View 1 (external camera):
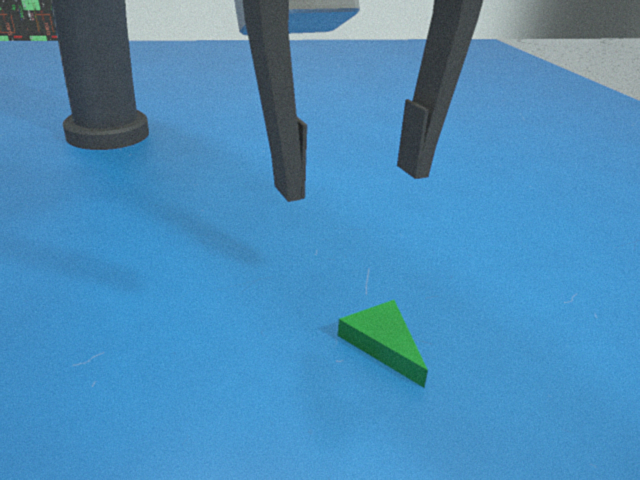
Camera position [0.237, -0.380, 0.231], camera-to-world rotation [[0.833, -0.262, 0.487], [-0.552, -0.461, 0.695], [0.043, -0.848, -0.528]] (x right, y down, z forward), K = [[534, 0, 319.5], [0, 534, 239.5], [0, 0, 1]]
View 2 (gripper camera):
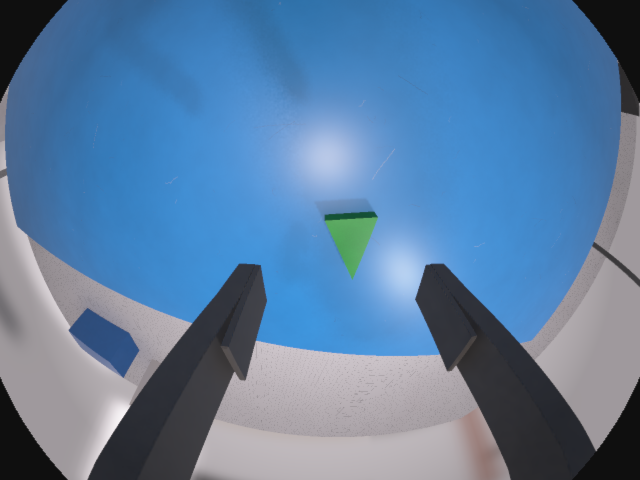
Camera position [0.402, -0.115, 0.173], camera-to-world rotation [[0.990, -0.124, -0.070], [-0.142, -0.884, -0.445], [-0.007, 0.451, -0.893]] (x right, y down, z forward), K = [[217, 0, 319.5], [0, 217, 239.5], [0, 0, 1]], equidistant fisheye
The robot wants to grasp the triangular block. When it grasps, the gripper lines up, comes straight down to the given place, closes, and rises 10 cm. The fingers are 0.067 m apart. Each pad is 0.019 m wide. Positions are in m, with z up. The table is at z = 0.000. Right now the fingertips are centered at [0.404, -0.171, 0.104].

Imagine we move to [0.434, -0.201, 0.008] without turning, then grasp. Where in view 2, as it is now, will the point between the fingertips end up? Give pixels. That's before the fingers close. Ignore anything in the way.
[371, 237]

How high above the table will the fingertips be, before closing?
0.008 m

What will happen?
A finger hits the triangular block on the way in.

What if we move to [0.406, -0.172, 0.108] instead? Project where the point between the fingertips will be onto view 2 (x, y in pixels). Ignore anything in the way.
[351, 291]

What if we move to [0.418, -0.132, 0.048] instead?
[353, 164]

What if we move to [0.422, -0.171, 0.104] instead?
[388, 278]

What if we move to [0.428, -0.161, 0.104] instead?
[403, 256]

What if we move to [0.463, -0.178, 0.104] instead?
[466, 276]

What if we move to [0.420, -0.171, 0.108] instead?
[385, 284]

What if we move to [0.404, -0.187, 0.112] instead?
[349, 324]
